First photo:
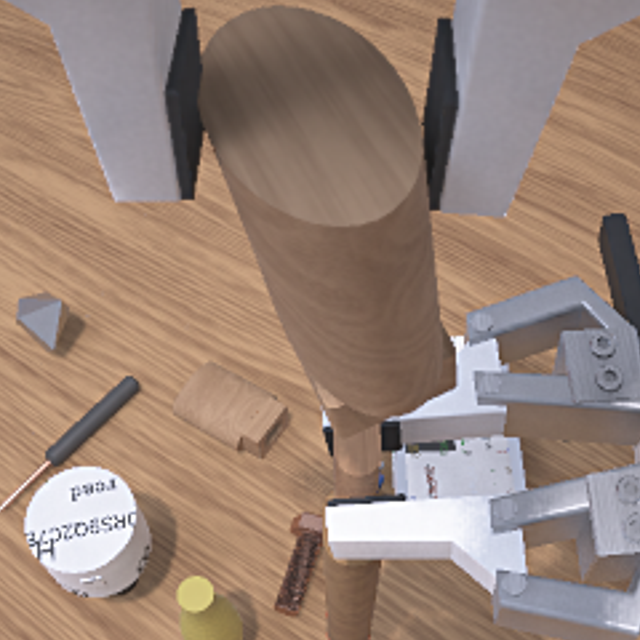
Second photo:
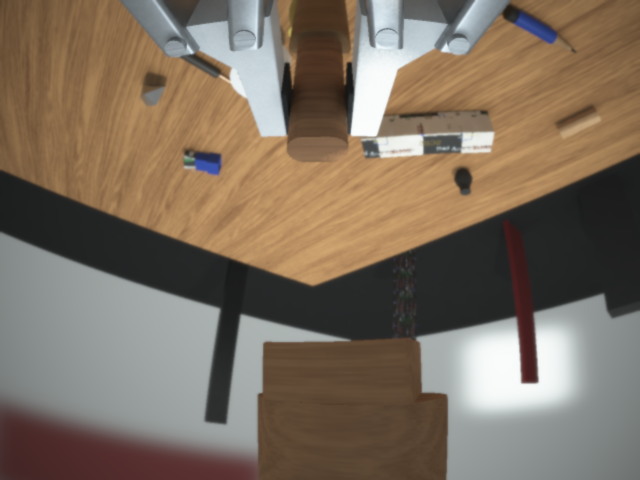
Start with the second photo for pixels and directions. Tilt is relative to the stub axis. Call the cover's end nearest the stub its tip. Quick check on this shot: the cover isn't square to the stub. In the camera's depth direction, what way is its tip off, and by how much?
Toward the camera, 8°
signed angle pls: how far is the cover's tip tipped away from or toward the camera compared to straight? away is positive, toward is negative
-8°
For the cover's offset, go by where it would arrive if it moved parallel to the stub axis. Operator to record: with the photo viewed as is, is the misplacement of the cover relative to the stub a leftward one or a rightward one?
Rightward
